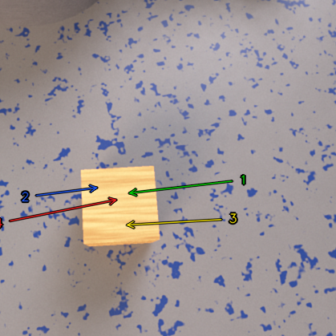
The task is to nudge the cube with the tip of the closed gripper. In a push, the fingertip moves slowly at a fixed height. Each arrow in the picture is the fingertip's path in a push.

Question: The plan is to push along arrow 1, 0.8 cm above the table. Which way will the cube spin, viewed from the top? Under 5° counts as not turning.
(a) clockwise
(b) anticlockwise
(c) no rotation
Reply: b
